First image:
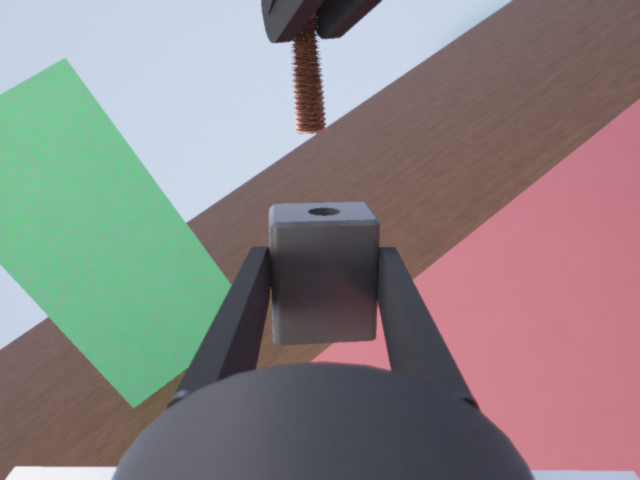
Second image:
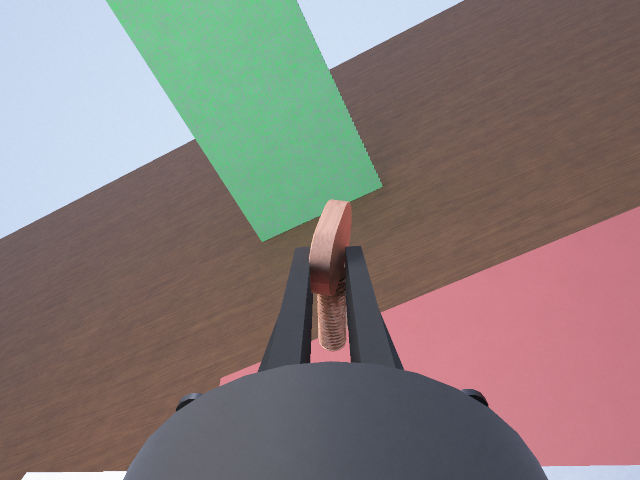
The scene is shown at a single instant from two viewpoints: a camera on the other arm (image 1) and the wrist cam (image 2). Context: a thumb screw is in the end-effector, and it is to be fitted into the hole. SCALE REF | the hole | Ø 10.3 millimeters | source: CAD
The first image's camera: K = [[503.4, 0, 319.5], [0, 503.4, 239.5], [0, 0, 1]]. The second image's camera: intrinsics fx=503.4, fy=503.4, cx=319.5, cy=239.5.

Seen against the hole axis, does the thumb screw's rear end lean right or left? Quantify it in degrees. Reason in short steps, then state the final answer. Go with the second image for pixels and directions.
Tip at (332, 340)
50 mm back along its center line: (331, 229)
If it were straight, that would be at (346, 224)
The difference has a component of 14.3 px left
At about 3.41 px/mm, that's 14.3 / 3.41 = 4.2 mm
Its rear end leans asin(4.2 / 50) = 5° that way, so its tip points right
So: 5 degrees left

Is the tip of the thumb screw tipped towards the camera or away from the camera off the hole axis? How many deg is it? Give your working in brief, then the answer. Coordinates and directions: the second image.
If it were straight, the thumb screw would be seen about 43° from end-on
It's seen about 39° from end-on
Its rear end leans 43 - 39 = 4° towards the camera, so its tip points away from the camera
So: 4 degrees away

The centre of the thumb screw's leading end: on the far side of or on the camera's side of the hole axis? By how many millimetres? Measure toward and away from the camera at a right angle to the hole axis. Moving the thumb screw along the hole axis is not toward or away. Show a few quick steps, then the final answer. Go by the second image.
The second image: tip at (332, 340), hole at (331, 402)
The first image: tip at (311, 131), hole at (324, 211)
Let g be the gap along the axis, d the offset away from the second image's camera, and s the offset to the right in the second image
s ≈ -2.1 mm
In the second image it looks 20.7 mm out along the axis: 0.59 g + 0.81 d + 0.01 s = 20.7
In the first image it looks 25.0 mm out along the axis: 0.97 g + 0.24 d + 0.06 s = 25.0
Solving: g = 23.9 mm, d = 8.2 mm
So: 8.2 mm to the far side
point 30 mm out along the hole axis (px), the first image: (324, 112)
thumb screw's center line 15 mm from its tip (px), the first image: (307, 81)
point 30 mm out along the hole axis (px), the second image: (338, 347)
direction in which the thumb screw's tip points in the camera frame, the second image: [0.03, 0.77, 0.63]
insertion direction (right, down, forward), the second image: [-0.07, 0.81, 0.59]
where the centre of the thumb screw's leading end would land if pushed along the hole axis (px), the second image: (327, 384)
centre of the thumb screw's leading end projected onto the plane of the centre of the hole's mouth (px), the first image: (312, 205)

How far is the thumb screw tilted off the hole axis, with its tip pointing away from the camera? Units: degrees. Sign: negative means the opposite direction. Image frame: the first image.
5
